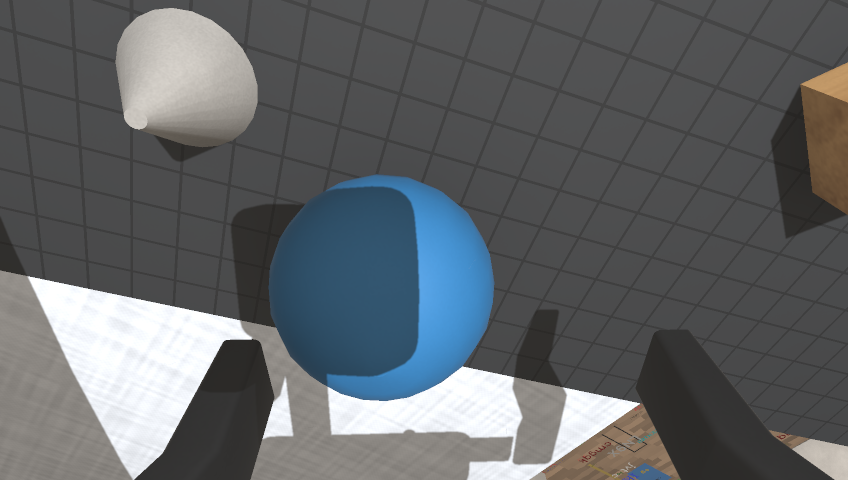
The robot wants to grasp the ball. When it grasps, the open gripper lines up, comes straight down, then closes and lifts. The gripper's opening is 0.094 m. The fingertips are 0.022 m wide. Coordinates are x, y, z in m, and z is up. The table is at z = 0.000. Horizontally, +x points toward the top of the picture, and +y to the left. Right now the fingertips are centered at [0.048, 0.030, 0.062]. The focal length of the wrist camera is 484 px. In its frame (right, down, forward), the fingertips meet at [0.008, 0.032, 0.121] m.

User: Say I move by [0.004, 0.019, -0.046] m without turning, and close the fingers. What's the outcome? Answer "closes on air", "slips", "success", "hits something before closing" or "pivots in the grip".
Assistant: success

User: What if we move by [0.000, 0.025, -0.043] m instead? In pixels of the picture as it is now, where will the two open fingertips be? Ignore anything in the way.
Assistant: [223, 270] and [514, 264]

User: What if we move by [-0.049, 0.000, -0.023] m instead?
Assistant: [309, 419] and [582, 412]

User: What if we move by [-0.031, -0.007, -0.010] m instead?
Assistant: [316, 417] and [627, 409]
